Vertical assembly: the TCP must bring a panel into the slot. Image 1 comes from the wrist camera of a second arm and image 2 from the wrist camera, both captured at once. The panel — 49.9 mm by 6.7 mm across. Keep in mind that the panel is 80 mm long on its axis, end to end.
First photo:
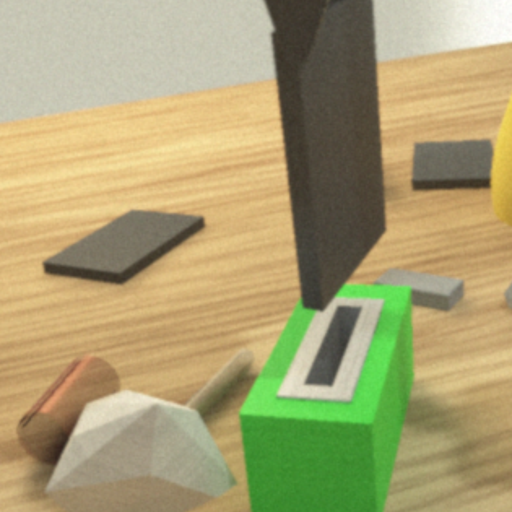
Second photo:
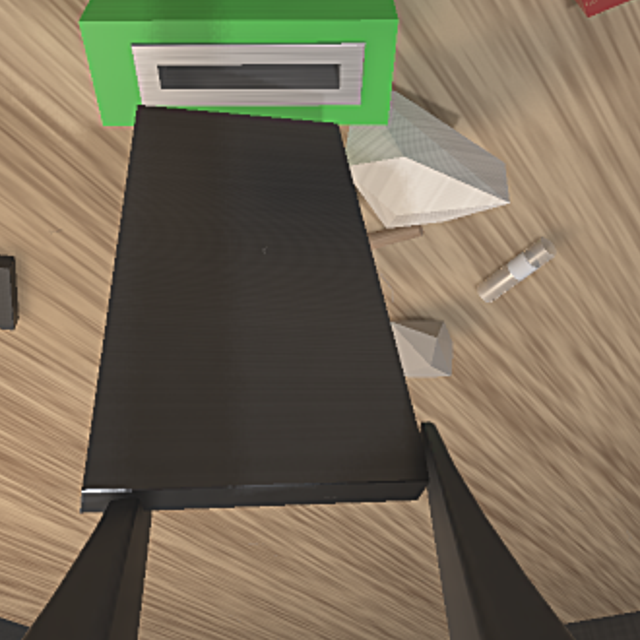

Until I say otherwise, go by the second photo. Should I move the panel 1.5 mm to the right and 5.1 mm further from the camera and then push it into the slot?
Not yet. Tilt the panel's back end 7° to the left, pivoting on its tip. Turn it 13° anticlockwise, as seen from its back end. Then make that move, and push it straight in.
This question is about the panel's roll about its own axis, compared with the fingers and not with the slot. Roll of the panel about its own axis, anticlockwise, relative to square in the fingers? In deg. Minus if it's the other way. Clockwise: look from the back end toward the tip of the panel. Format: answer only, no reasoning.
-13
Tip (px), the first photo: [347, 267]
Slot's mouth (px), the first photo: [335, 342]
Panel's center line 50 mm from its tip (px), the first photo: [334, 113]
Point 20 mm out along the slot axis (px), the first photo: [331, 285]
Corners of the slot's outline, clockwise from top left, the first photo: [337, 305], [362, 306], [332, 386], [302, 384]
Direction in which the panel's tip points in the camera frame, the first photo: [0.12, 0.87, 0.48]
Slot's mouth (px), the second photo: [249, 76]
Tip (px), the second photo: [238, 123]
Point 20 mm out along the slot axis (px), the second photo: [244, 123]
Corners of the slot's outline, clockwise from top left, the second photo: [156, 64], [340, 64], [339, 88], [160, 89]
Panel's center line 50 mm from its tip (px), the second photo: [250, 305]
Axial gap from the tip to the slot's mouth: 25.9 mm
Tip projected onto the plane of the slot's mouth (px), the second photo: [245, 62]
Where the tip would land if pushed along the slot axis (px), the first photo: [352, 342]
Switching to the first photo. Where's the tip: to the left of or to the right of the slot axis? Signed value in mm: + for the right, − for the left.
5.3
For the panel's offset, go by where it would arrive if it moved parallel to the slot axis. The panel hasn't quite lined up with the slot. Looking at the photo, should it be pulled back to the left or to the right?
It should be pulled back to the left.
